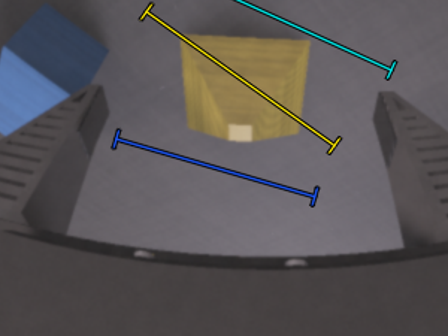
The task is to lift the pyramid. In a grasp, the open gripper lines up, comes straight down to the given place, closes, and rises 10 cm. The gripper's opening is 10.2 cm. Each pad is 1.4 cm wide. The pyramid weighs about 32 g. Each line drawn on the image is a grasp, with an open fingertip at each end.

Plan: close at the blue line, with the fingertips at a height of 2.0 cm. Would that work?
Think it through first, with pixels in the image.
Open fingertips: [116, 139] and [314, 196]
Way in: clear.
Between the pads: nothing. They close 1.7 cm short of it.
Answer: No
